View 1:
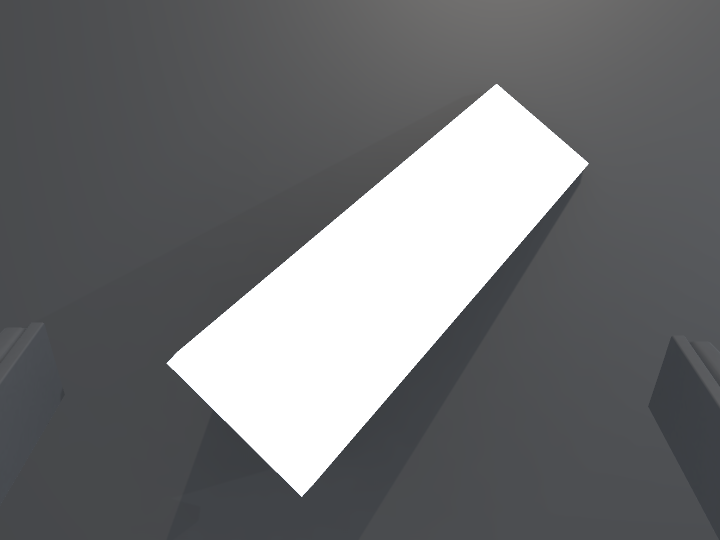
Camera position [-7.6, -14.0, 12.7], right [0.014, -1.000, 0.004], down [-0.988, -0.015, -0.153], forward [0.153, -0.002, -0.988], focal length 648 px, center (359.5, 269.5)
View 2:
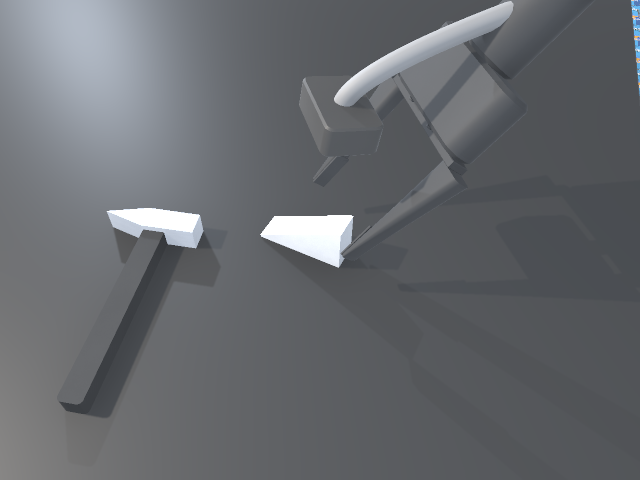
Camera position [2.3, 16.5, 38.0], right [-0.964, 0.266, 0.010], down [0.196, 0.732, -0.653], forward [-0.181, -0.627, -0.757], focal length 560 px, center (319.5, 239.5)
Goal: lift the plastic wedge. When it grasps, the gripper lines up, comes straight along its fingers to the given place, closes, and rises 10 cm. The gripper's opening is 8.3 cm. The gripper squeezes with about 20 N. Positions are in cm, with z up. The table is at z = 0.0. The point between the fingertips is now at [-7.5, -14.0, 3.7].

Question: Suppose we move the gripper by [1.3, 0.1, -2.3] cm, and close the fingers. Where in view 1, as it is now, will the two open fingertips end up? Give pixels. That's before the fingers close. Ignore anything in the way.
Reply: [114, 288] and [586, 298]

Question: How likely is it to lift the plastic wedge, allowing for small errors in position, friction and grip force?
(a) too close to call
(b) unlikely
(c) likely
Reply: c

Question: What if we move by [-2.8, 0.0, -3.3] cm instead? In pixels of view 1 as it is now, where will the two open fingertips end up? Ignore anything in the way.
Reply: [125, 515] and [583, 524]

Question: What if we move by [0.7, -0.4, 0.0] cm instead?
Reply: [91, 305] and [685, 317]
